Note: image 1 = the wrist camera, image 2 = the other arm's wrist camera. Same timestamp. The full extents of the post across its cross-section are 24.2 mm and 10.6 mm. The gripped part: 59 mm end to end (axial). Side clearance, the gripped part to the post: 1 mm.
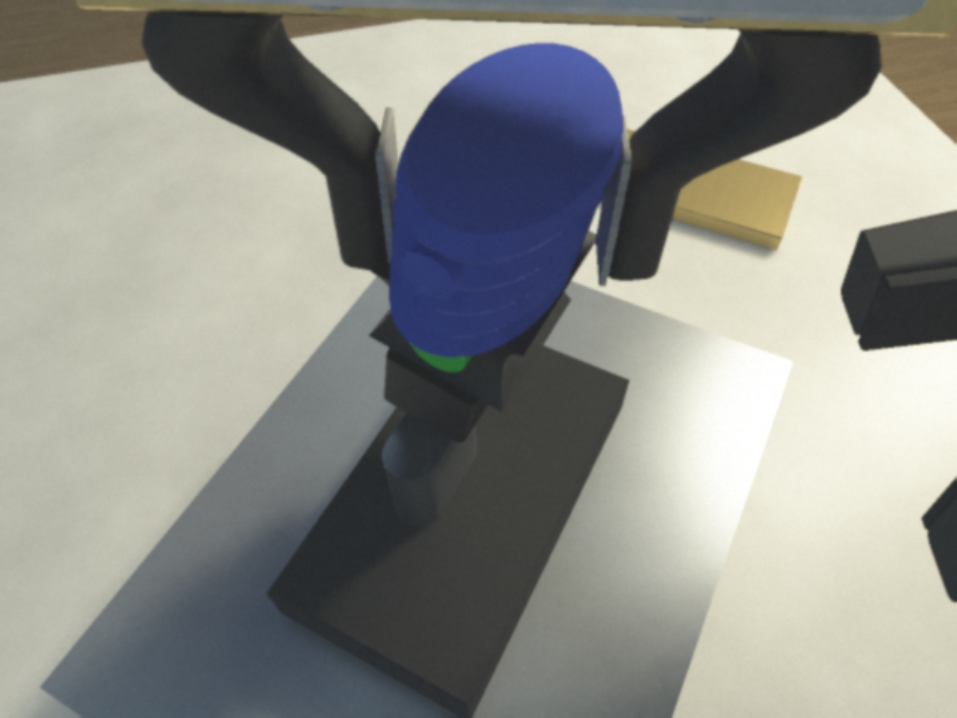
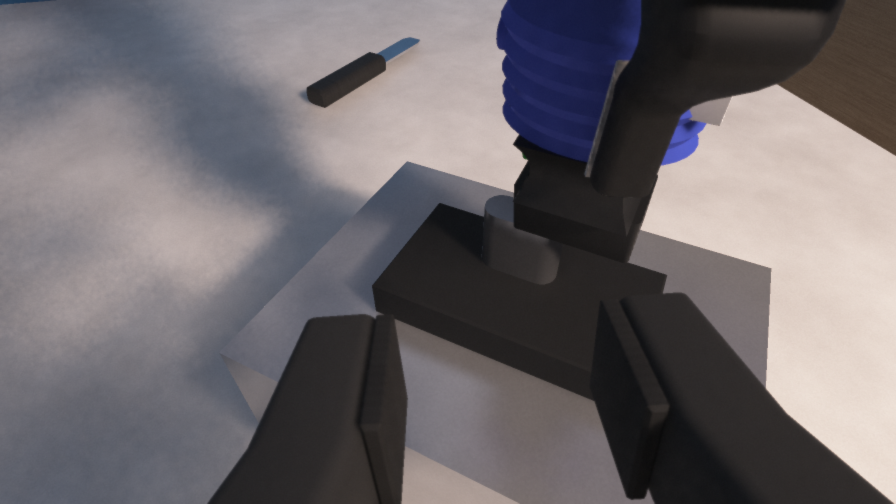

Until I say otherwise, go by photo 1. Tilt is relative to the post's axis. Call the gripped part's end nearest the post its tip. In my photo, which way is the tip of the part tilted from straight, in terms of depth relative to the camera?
Away from the camera
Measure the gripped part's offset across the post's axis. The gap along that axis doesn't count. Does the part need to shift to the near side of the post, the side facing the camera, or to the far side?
near
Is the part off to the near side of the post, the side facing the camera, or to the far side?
far
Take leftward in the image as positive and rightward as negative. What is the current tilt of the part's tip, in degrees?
8°
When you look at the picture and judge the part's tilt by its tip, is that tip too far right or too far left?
The tip is too far left.
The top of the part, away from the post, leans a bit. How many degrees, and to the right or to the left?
8° to the right
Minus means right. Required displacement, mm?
7.3 mm
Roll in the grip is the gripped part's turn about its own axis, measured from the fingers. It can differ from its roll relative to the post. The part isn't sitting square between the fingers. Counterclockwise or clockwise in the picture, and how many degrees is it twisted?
Clockwise, 27°
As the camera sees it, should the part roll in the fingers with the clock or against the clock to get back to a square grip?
against the clock
